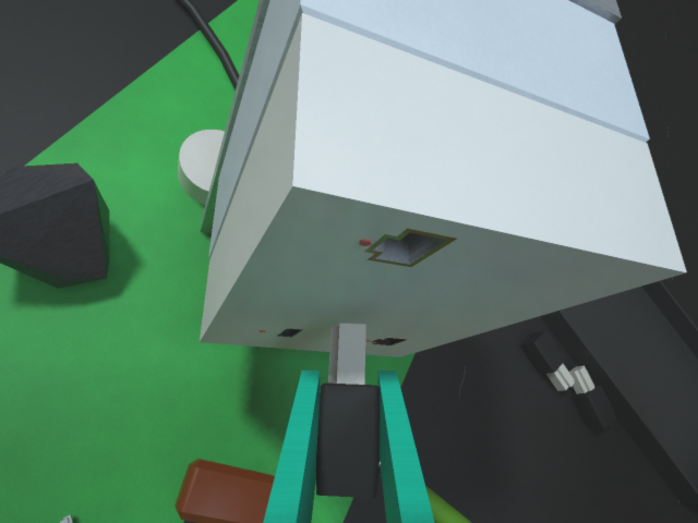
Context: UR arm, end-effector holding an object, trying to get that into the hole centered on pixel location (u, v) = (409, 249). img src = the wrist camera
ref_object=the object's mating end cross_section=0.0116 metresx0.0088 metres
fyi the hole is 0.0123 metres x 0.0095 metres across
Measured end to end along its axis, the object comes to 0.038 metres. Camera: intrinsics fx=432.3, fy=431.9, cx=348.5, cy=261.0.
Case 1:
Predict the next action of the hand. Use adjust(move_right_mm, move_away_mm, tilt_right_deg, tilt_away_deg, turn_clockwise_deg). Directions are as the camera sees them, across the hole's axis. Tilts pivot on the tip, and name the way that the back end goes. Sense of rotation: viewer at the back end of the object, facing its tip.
adjust(12.3, -41.2, 2, 1, 24)
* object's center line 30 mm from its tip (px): (347, 453)
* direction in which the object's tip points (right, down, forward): [0.04, -0.92, 0.38]
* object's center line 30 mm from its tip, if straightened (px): (353, 453)
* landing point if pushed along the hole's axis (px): (352, 311)
